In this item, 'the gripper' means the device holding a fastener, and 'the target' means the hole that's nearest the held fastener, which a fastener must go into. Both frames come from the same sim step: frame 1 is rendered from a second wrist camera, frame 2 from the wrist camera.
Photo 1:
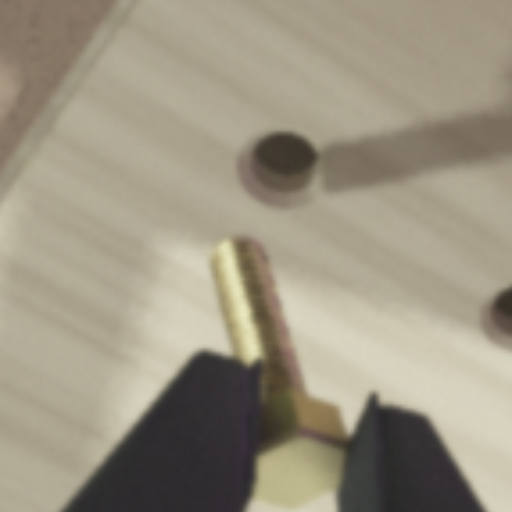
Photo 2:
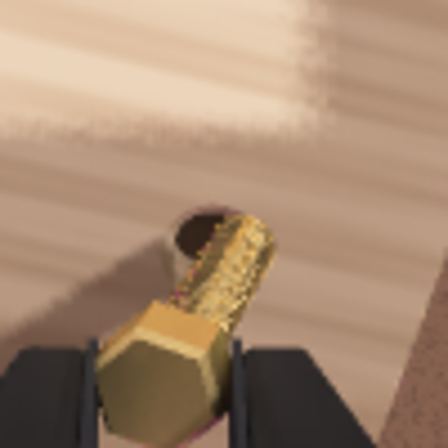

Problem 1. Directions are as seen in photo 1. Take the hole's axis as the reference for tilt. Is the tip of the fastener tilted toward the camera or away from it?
toward
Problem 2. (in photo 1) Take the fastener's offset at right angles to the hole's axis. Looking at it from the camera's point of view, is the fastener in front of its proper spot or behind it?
behind
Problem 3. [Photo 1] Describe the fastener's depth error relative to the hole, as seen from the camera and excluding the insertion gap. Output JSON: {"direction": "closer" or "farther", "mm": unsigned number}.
{"direction": "farther", "mm": 5.2}
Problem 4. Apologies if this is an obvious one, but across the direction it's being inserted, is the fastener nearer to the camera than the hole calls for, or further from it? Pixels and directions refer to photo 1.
further
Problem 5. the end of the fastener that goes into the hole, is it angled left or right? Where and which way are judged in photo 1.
left
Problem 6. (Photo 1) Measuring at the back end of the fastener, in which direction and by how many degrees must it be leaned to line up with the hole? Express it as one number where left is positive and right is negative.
+15°
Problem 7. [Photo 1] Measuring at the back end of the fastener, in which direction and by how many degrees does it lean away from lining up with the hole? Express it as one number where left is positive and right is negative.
-15°
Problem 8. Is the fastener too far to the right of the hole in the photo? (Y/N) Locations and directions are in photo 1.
N
